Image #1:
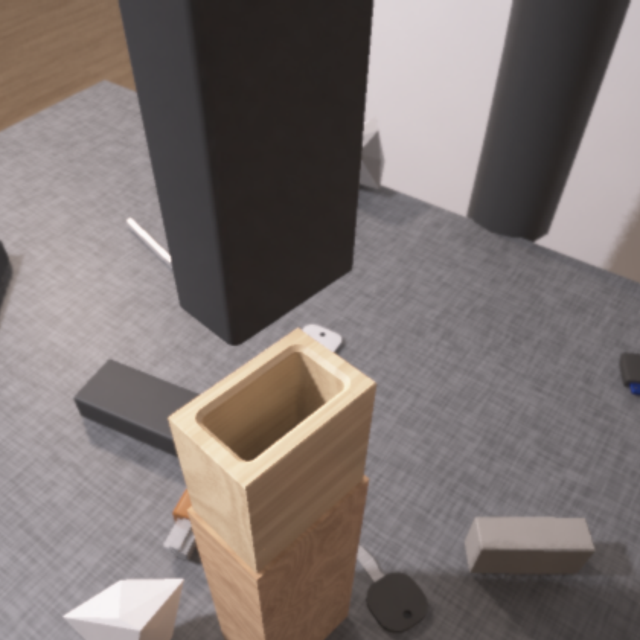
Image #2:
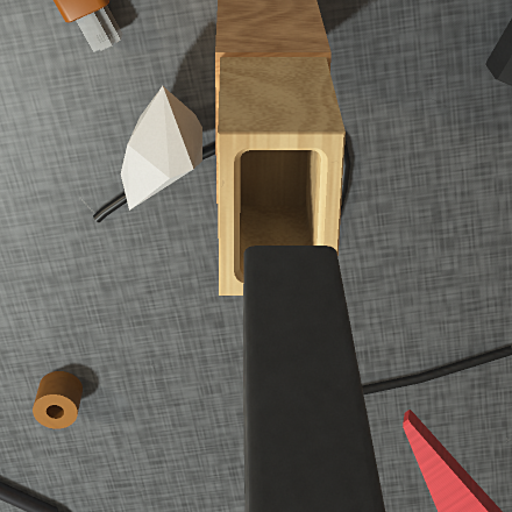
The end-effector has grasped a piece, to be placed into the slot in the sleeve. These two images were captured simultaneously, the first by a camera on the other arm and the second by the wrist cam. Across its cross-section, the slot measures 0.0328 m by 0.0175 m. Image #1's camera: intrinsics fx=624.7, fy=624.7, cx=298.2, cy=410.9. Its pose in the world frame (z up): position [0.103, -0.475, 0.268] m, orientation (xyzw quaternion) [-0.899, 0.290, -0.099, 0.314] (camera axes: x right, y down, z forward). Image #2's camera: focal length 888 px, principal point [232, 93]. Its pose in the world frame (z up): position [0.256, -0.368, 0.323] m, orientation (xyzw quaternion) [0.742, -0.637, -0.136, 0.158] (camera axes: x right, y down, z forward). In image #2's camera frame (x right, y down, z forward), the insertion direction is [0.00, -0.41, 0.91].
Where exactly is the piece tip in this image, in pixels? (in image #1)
[268, 284]
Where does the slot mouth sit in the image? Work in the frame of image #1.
[274, 399]
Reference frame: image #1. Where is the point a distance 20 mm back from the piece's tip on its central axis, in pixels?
[263, 192]
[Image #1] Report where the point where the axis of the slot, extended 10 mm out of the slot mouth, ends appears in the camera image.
[273, 370]
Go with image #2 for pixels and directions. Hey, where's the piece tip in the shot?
[288, 318]
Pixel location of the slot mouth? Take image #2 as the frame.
[279, 218]
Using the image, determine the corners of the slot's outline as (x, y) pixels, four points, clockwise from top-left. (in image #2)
[240, 153], [322, 153], [316, 279], [239, 279]
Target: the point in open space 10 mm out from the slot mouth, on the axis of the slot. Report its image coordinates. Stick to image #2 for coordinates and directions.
[281, 243]
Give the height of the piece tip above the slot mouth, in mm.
34.7 mm
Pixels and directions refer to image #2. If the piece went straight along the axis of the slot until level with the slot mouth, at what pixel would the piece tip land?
[279, 218]
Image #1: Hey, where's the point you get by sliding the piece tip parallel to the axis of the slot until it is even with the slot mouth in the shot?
[274, 399]
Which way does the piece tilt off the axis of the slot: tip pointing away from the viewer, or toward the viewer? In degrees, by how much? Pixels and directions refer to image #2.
0 degrees
